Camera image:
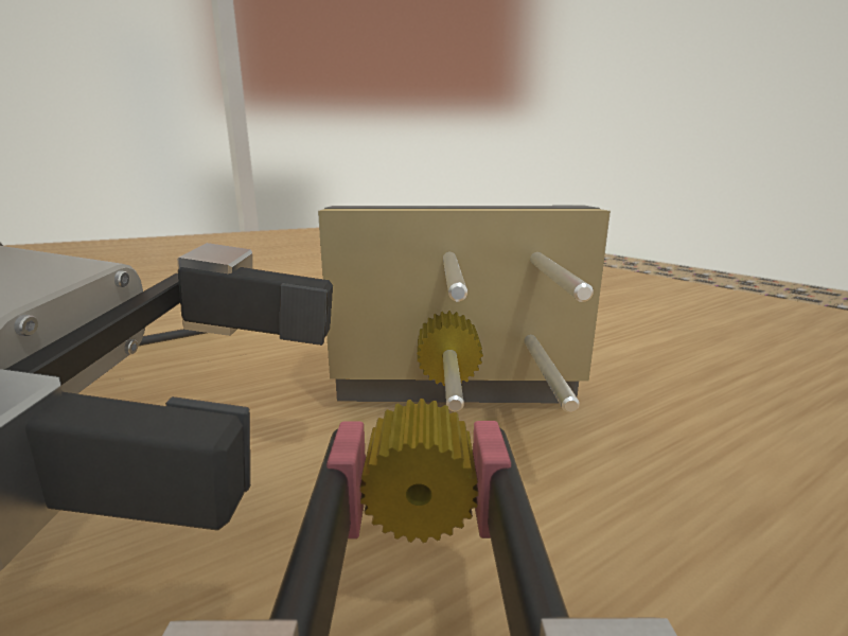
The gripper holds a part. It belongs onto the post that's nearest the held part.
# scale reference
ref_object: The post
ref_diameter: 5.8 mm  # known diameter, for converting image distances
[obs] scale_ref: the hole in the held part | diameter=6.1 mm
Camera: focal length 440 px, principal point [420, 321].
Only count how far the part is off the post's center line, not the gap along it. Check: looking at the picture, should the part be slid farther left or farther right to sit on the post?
Farther right

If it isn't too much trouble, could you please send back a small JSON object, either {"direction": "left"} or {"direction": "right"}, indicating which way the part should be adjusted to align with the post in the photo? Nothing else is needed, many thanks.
{"direction": "right"}

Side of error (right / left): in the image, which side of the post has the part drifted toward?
Left

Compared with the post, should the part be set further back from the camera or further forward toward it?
Further back

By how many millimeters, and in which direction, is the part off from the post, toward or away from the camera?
2 mm toward the camera

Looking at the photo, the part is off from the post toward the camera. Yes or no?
Yes
